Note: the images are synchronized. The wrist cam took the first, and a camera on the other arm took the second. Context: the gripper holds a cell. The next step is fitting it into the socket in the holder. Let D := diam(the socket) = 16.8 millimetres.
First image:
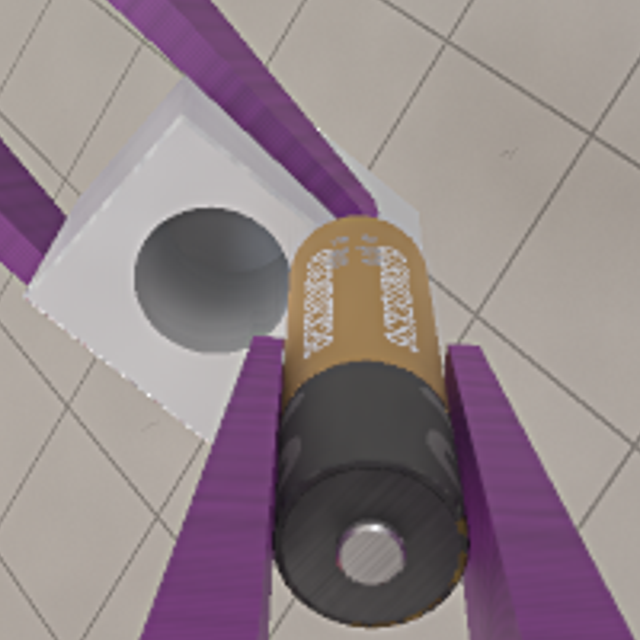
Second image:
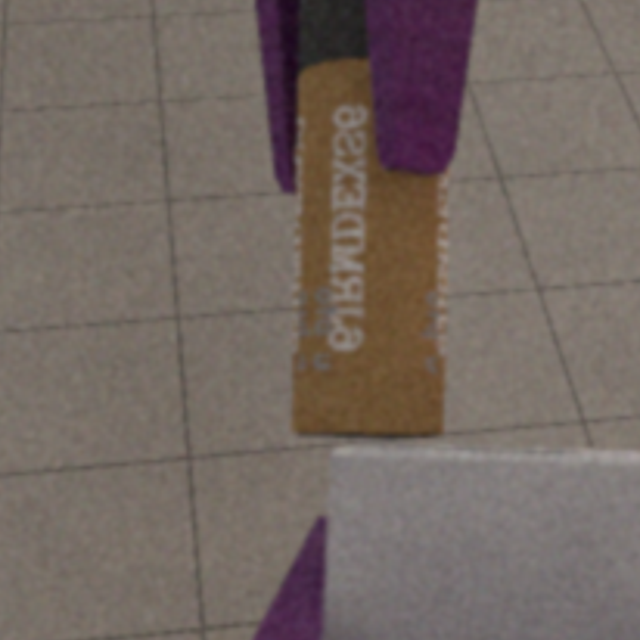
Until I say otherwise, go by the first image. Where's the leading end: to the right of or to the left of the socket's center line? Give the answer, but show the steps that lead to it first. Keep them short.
Leading end at (358,278), socket at (212,281)
Gap along the axis ≈ 0.6 mm
Pushed straight in, it lands at (358,276)
Its miss has a component of 143.8 px right
Scale that way ≈ 9.51 px/mm
Offset = 143.8 / 9.51 = 15.1 mm
=> right
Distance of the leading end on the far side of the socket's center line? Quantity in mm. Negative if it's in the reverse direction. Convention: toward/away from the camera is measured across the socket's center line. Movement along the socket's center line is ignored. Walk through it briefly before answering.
The first image: leading end at (358,278), socket at (212,281)
The second image: leading end at (367,437), socket at (485,449)
Let g be the gap along the axis, d the offset away from the first image's camera, and s the offset to the right in the first image
s ≈ 15.1 mm
In the first image it looks -4.2 mm out along the axis: 0.4 g + 0.91 d - 0.11 s = -4.2
In the second image it looks 0.8 mm out along the axis: 1.0 g + 0.01 d + 0.02 s = 0.8
Solving: g = 0.5 mm, d = -3.0 mm
=> -3.0
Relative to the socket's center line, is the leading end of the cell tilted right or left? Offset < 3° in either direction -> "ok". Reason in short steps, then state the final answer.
Leading end at (358,278)
50 mm back along its center line: (370,547)
If it were straight, that would be at (352,544)
The difference has a component of 18.8 px right
At about 13.92 px/mm, that's 18.8 / 13.92 = 1.4 mm
Its tail end leans asin(1.4 / 50) = 2° that way, so its leading end points left
=> ok
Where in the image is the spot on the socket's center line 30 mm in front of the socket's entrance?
(176,415)
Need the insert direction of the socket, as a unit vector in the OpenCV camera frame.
[0.10, -0.30, 0.95]
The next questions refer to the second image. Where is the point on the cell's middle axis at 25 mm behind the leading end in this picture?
(372,172)
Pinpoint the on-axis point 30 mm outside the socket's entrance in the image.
(495,100)
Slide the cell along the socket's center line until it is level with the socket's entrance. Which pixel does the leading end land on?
(367,443)
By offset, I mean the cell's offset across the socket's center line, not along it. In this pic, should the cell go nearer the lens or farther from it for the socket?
Nearer
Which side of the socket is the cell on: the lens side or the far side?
the far side
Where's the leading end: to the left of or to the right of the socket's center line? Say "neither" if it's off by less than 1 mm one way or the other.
left
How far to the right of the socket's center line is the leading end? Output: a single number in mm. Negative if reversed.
-10.5
